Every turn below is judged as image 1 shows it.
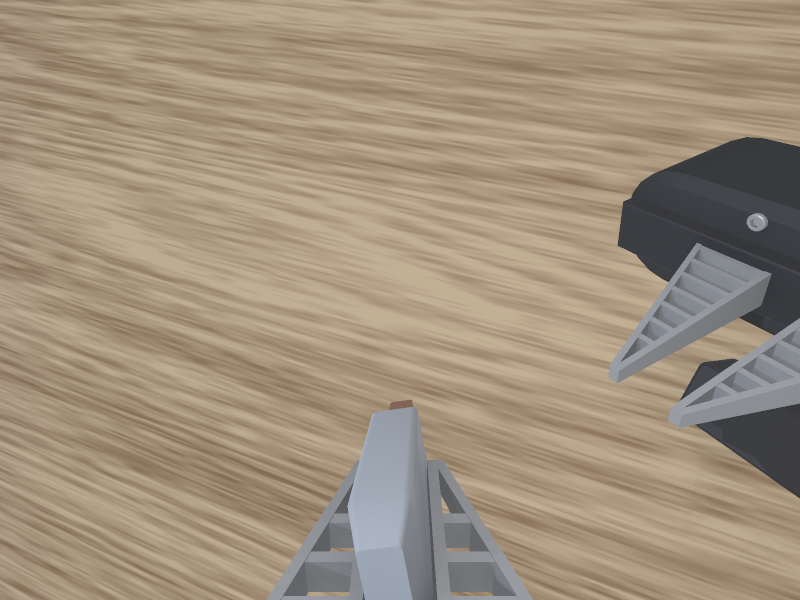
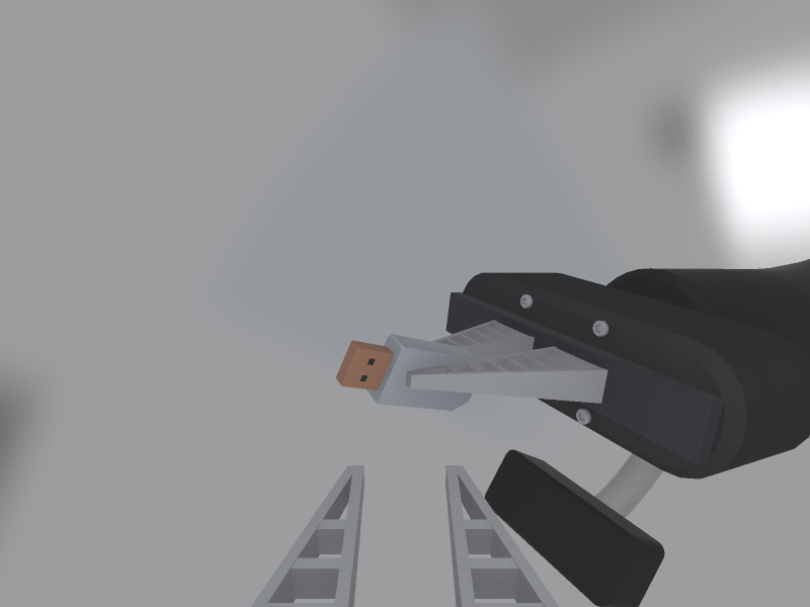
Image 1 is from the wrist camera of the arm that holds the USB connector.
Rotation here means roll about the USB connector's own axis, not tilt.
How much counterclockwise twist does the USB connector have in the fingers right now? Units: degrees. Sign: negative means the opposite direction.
10
